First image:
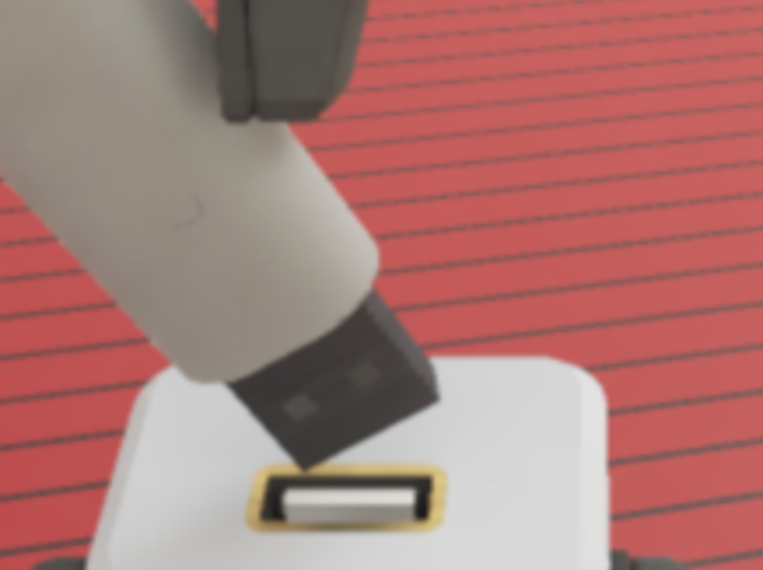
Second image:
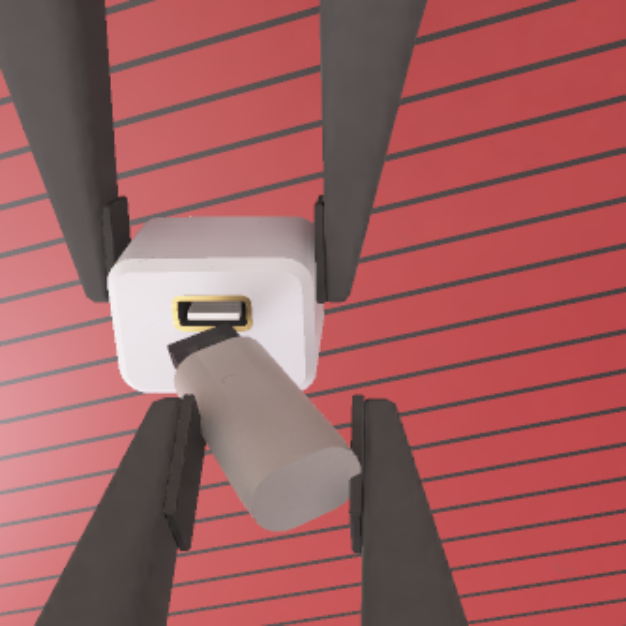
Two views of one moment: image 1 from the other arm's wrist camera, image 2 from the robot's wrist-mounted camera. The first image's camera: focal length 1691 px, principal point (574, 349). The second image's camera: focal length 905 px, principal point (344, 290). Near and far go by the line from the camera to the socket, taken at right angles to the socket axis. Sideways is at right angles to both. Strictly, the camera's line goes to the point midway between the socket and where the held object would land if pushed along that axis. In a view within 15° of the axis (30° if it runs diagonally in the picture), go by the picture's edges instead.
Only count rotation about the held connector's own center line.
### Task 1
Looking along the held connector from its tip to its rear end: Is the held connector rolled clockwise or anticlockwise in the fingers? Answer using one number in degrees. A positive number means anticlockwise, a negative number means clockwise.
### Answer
-11
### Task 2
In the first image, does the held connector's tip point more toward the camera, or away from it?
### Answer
away
